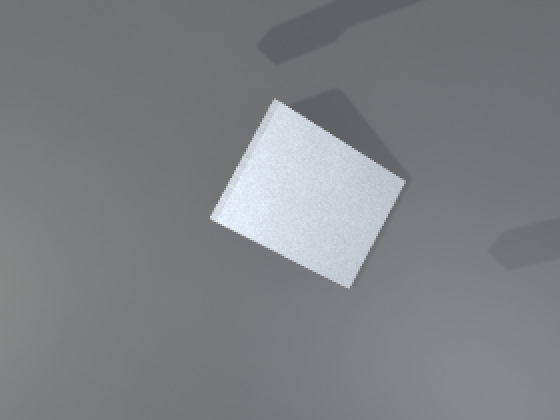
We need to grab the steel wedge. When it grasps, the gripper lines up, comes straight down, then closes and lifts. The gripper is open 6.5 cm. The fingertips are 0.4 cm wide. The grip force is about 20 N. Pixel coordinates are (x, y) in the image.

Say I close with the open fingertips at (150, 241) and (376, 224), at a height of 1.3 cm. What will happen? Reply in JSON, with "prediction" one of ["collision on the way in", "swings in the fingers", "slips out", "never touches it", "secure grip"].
{"prediction": "slips out"}
